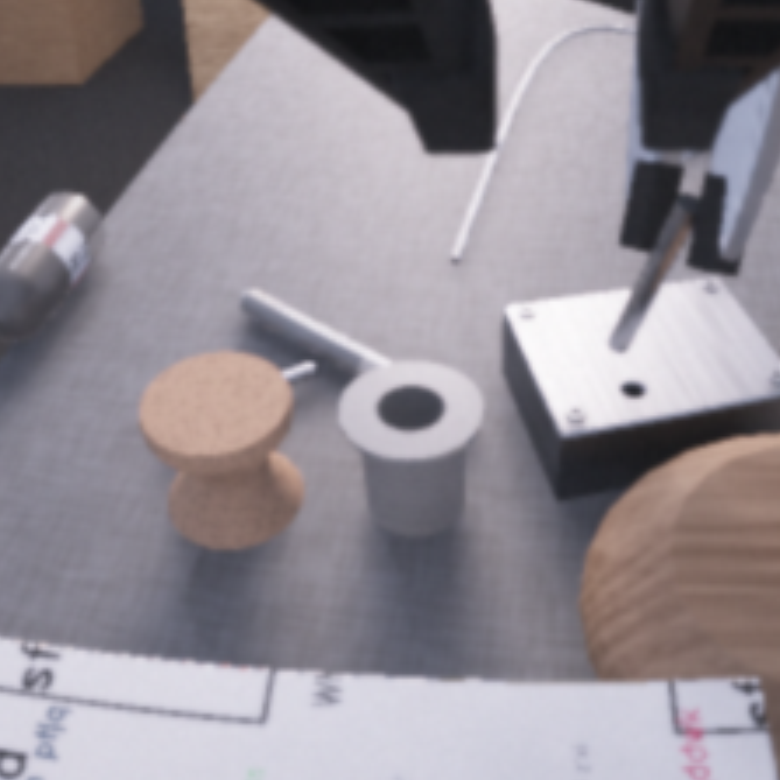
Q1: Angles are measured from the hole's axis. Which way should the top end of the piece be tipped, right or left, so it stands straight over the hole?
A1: It should be tipped left.
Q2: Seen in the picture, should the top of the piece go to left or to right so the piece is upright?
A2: left
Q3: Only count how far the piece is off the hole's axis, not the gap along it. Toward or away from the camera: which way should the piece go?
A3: Toward the camera
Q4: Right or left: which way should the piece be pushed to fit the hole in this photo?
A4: It should be pushed to the right.
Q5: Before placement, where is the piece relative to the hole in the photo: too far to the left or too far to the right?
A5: It's too far to the left.
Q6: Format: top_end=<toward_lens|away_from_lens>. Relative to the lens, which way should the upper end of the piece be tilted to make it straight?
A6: top_end=away_from_lens
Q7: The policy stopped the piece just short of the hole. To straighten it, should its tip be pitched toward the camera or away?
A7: Its tip should be pitched toward the camera.
